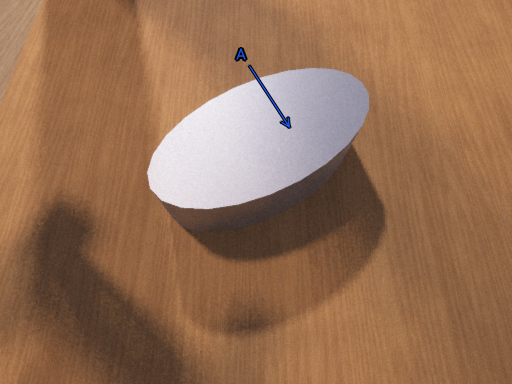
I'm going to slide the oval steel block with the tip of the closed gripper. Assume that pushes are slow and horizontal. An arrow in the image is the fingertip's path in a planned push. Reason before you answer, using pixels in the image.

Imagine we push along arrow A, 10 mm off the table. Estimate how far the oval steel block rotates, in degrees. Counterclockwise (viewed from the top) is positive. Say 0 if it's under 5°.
Center of mass: (263, 150)
Path: (249, 66) to (289, 126)
Looking along the push, its line passes 26 mm left of the center of mass.
Pushing on the left turns it clockwise.
Answer: -21
